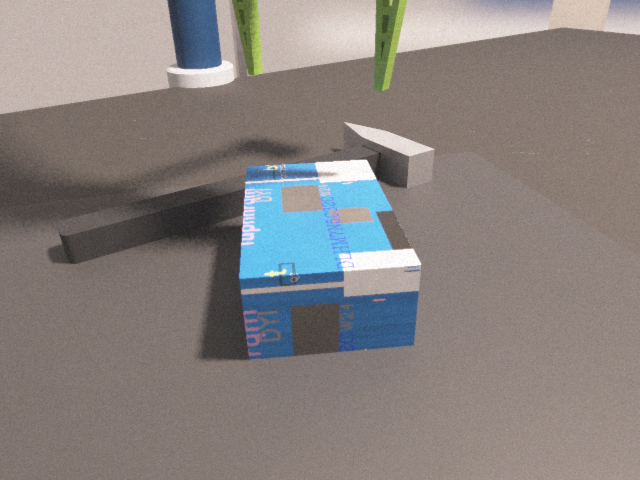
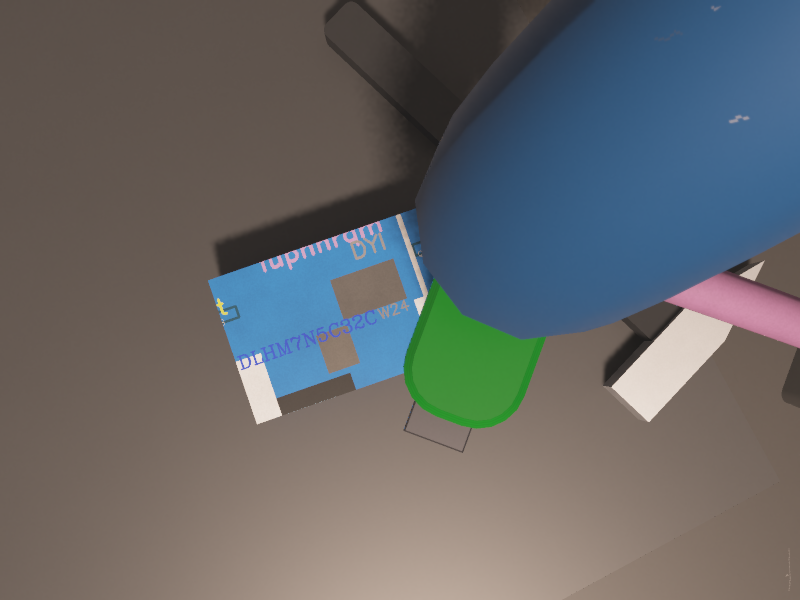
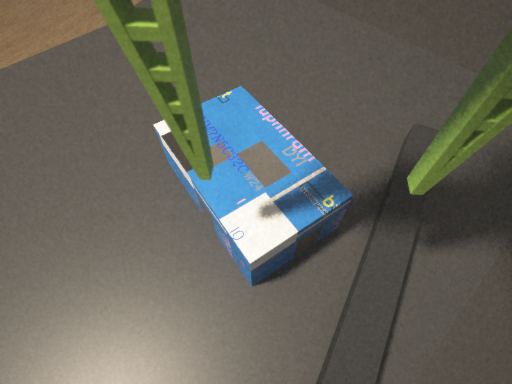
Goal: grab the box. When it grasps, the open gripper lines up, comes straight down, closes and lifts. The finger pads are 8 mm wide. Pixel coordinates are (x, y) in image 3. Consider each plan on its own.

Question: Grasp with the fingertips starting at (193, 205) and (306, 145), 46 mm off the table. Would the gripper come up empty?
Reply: Yes.

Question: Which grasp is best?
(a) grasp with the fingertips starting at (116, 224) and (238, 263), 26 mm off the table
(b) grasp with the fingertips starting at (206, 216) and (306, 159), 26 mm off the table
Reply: (b)

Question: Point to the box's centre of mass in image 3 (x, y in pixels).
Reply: (246, 176)
